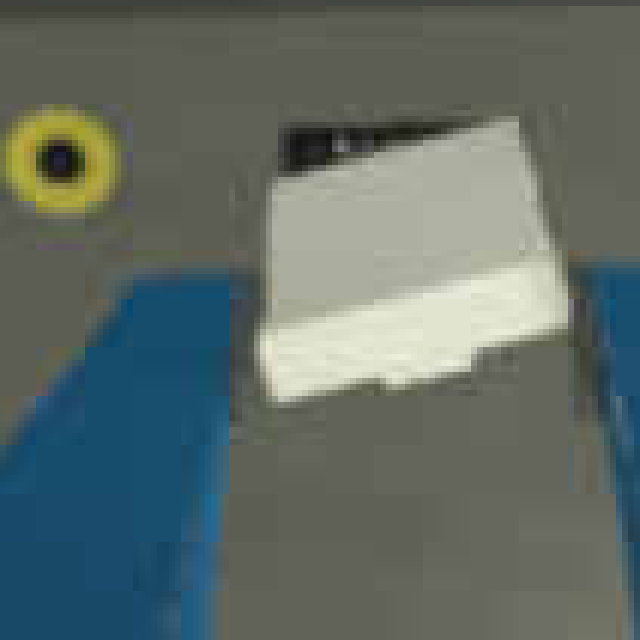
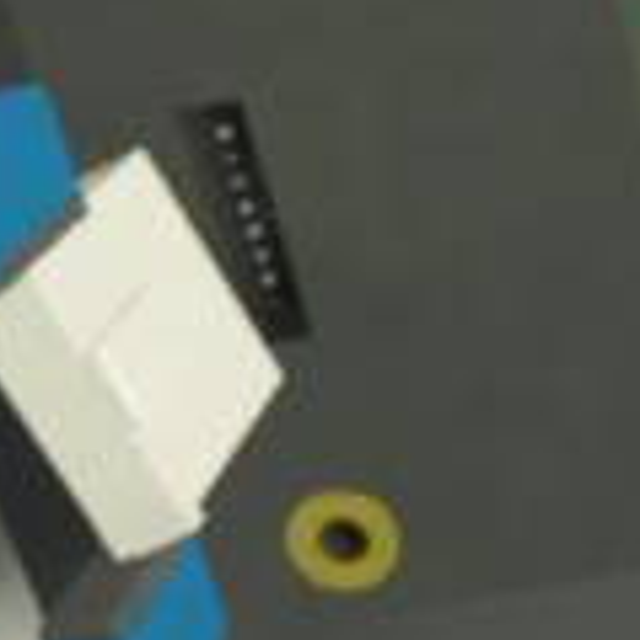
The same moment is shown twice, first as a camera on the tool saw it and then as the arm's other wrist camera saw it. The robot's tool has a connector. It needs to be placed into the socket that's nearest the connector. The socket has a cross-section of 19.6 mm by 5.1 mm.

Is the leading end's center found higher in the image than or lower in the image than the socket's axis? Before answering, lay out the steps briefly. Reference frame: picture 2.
Leading end at (185, 277), socket at (244, 226)
Gap along the axis ≈ 8.8 mm
Pushed straight in, it lands at (222, 235)
Its miss has a component of 8.4 px toward the bottom of the picture
Scale that way ≈ 12.51 px/mm
Offset = 8.4 / 12.51 = 0.7 mm
So: lower
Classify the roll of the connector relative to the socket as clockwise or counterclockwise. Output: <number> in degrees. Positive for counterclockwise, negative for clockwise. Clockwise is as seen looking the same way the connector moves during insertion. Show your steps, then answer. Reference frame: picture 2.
Across its leading end, its midline runs from (113, 162) to (253, 388)
Matched to the socket, that would run from (146, 152) to (222, 397)
So it's rolled about 14° counterclockwise
So: +14
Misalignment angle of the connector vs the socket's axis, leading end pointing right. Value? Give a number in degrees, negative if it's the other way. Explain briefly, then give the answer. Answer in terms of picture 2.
Leading end at (185, 277)
20 mm back along its center line: (91, 382)
If it were straight, that would be at (83, 393)
The difference has a component of 9.6 px right
At about 16.45 px/mm, that's 9.6 / 16.45 = 0.6 mm
Its tail end leans asin(0.6 / 20) = 2° that way, so its leading end points left
So: -2
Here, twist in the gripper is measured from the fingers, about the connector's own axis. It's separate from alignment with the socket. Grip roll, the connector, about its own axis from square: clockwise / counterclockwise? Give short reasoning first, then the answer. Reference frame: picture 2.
Across its leading end, its midline runs from (113, 162) to (253, 388)
Square in the fingers, that would run from (146, 152) to (222, 397)
So it's rolled about 14° counterclockwise
So: counterclockwise
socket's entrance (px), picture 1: (405, 153)
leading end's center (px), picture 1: (400, 175)
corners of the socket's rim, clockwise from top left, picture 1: (280, 126), (530, 119), (530, 180), (282, 186)
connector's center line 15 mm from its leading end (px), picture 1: (408, 266)
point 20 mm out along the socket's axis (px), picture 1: (407, 260)
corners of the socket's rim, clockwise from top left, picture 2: (172, 110), (240, 98), (314, 337), (248, 349)
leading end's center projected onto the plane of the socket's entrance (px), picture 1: (400, 131)
